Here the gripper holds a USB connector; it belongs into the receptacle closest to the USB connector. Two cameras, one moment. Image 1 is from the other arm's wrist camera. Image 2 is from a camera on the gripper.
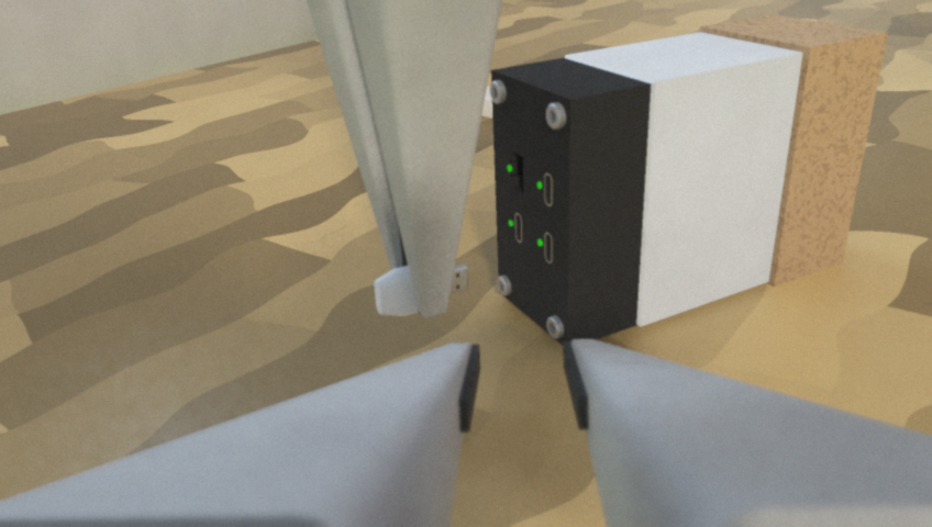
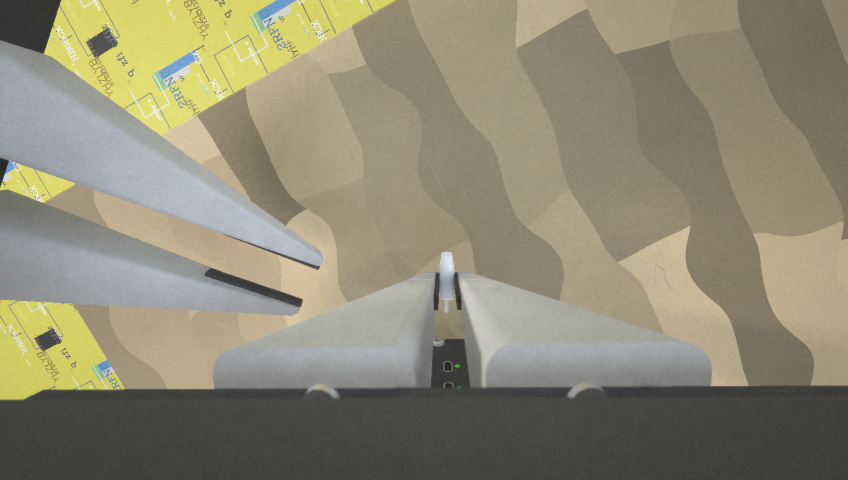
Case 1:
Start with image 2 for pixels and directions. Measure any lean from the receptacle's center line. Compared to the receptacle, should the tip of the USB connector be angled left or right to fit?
Right.
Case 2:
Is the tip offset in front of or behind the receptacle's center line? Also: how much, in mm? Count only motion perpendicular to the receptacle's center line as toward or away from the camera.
behind, 2 mm
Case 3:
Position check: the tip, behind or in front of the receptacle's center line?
behind
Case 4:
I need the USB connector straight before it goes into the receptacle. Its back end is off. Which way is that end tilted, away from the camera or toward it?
Toward the camera.
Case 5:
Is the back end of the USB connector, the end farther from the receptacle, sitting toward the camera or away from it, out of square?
Toward the camera
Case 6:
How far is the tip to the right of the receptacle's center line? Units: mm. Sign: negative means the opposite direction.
0
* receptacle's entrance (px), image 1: (548, 247)
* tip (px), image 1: (466, 276)
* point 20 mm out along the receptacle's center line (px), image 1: (489, 264)
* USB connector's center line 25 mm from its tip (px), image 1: (383, 296)
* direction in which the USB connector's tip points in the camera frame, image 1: [0.90, -0.21, 0.37]
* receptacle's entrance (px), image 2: (448, 366)
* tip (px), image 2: (446, 309)
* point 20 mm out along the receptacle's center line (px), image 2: (446, 326)
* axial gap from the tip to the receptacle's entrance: 27 mm
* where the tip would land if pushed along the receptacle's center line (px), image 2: (448, 364)
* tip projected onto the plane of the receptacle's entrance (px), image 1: (548, 253)
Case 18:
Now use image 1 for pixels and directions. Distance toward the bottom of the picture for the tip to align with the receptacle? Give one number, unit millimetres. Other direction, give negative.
-2
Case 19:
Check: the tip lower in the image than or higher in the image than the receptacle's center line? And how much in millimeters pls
lower, 2 mm
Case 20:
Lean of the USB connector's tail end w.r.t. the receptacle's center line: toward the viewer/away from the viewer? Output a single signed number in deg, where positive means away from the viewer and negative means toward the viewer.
1
